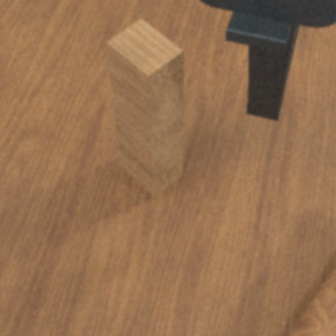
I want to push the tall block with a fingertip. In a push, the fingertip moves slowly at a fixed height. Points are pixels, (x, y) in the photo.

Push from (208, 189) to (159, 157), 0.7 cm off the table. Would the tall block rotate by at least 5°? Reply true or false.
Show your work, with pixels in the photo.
In the photo, it goes mostly left.
The center of mass is at (148, 115). Projected to the push's height, it's at (150, 164).
The push's line passes above the center of mass.
Pushing left, above the center of mass, turns it counterclockwise.
Answer: true
